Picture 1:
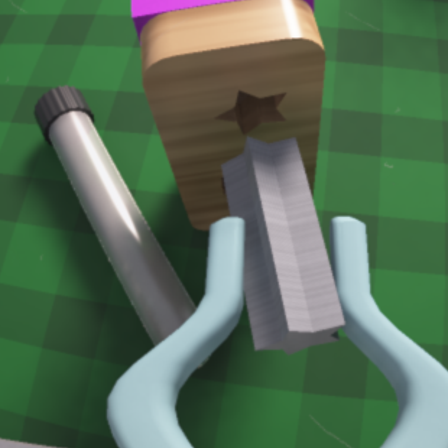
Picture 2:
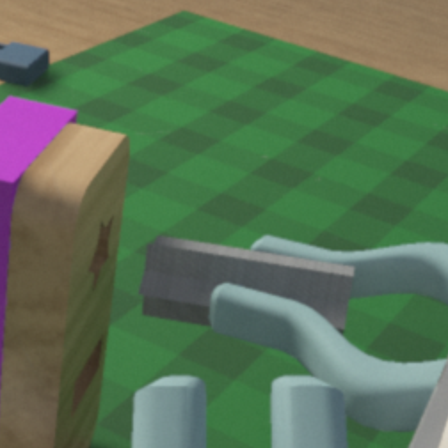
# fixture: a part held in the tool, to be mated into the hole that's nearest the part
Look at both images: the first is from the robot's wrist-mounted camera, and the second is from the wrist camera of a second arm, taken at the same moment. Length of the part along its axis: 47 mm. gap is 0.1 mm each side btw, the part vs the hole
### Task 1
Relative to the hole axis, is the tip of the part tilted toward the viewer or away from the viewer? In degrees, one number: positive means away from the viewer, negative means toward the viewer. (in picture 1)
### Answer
3.4
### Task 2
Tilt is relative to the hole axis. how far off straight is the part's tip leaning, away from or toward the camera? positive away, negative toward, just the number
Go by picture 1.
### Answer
+3.4°
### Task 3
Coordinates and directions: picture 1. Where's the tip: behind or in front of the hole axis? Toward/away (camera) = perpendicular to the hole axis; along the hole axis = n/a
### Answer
behind
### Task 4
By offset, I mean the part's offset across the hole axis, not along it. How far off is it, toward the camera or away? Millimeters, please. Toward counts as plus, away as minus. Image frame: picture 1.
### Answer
-3.0 mm
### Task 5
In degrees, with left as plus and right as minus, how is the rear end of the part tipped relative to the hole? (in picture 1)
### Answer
-1.9°
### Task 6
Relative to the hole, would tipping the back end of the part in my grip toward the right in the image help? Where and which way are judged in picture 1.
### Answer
No
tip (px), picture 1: [262, 157]
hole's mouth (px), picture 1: [254, 112]
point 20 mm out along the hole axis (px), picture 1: [267, 181]
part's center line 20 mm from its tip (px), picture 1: [278, 229]
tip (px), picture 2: [148, 273]
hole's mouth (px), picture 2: [101, 251]
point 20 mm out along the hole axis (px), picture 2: [184, 270]
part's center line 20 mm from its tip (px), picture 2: [232, 287]
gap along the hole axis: 11.7 mm
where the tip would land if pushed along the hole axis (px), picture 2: [100, 262]
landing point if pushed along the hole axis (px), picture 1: [254, 118]
